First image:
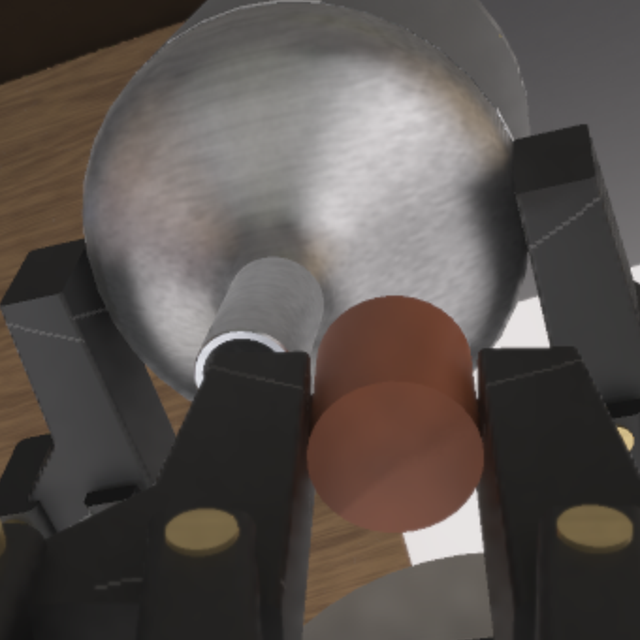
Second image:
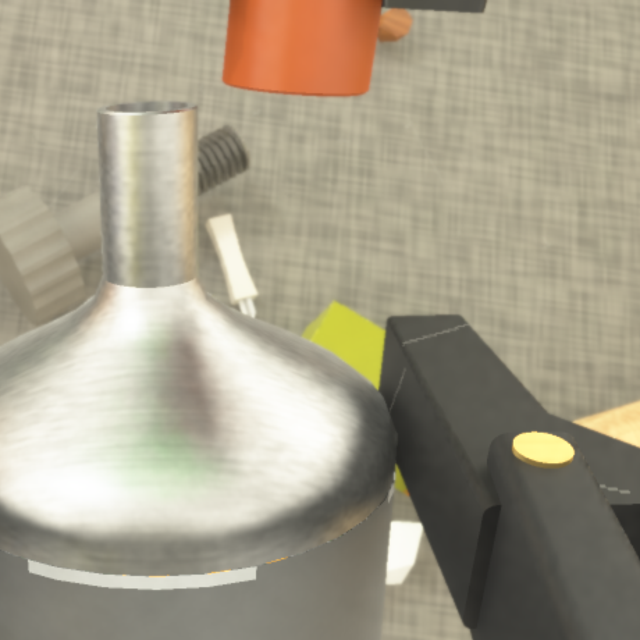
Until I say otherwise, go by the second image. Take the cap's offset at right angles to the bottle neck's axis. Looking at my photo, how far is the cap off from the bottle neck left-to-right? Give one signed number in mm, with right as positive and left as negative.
+14.5 mm

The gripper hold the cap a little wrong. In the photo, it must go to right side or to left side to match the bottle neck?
Left side

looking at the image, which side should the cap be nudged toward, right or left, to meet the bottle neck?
left

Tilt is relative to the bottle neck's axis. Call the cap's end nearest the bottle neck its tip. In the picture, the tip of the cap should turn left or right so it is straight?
right

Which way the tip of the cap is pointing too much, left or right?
It points too much to the left.
